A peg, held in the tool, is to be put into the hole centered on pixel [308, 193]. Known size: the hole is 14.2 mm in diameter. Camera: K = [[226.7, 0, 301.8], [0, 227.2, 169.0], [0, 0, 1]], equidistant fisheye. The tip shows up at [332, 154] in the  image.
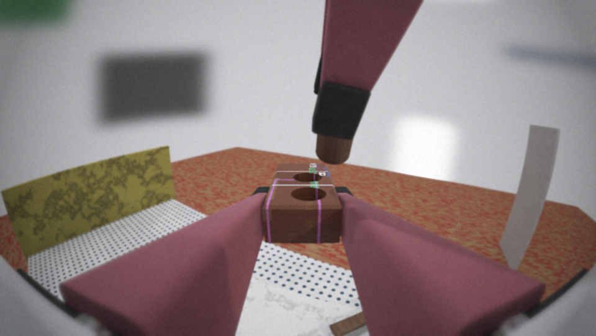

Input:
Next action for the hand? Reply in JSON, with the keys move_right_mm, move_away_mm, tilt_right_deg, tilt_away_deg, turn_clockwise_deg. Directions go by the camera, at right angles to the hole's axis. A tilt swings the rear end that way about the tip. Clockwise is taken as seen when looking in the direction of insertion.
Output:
{"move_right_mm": -9.1, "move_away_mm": -6.0, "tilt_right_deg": -4, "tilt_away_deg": 31, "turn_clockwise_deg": 0}
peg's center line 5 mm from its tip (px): [333, 144]
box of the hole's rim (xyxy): [290, 187, 326, 200]
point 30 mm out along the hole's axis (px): [309, 117]
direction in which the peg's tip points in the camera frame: [-0.02, 0.66, 0.75]
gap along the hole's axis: 14.9 mm
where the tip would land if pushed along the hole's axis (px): [330, 188]
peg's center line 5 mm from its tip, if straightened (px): [332, 141]
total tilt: 32 degrees
